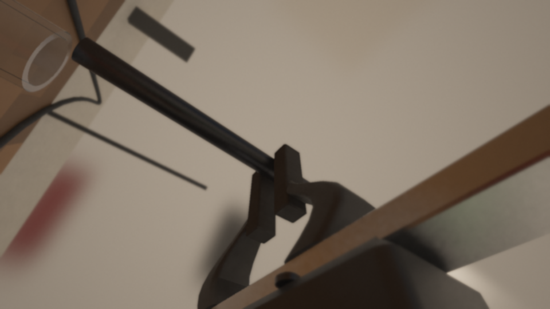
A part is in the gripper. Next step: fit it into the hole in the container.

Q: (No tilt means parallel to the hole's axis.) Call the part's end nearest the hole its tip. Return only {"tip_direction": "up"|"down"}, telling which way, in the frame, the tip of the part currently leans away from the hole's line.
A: {"tip_direction": "up"}
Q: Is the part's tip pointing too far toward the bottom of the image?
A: No
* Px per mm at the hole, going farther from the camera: 1.9
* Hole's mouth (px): (49, 62)
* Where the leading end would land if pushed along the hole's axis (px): (75, 45)
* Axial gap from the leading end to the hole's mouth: 1.5 mm
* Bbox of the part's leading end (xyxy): [71, 37, 90, 60]
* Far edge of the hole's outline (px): (60, 66)
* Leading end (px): (81, 49)
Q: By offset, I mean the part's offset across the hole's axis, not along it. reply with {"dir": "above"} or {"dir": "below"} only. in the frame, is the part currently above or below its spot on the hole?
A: {"dir": "above"}
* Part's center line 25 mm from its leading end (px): (163, 100)
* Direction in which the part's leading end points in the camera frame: [-0.77, -0.51, -0.39]
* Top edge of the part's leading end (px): (89, 37)
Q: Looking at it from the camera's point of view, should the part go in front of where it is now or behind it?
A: front
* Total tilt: 2 degrees
